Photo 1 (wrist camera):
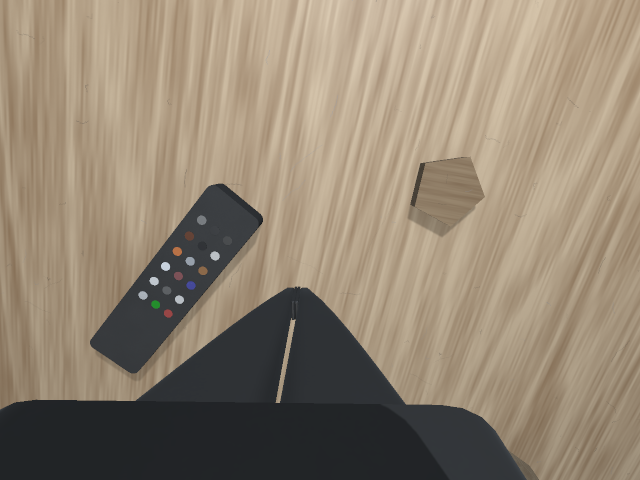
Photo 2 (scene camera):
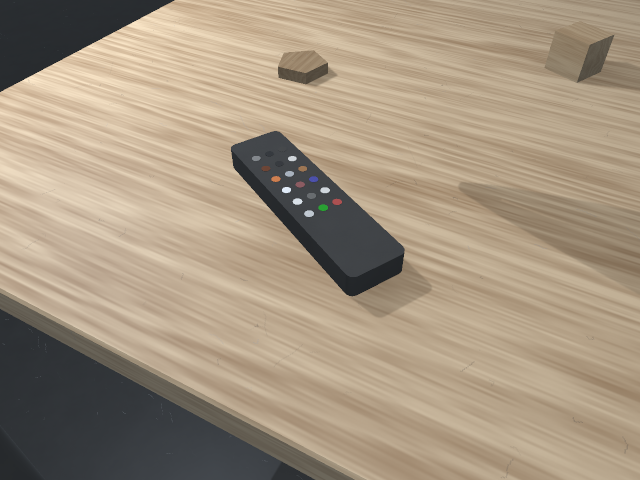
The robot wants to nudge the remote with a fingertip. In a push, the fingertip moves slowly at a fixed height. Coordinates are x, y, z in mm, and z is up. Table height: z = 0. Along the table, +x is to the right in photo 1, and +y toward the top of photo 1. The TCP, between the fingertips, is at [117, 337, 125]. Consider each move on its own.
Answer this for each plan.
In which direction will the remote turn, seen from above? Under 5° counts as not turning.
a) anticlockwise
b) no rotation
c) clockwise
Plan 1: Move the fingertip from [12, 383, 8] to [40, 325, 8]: c
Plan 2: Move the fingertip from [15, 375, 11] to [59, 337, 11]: c
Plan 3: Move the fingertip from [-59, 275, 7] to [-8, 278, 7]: a
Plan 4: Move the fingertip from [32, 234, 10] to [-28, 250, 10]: c
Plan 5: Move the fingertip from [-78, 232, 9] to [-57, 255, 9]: b
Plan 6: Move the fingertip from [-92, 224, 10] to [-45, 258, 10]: b
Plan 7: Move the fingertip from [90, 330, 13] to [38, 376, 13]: a
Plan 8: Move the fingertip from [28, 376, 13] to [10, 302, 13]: c
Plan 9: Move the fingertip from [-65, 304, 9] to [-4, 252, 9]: a
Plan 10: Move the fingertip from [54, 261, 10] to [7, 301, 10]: a
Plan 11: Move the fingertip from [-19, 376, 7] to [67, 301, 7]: c
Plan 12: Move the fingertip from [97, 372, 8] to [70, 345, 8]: b
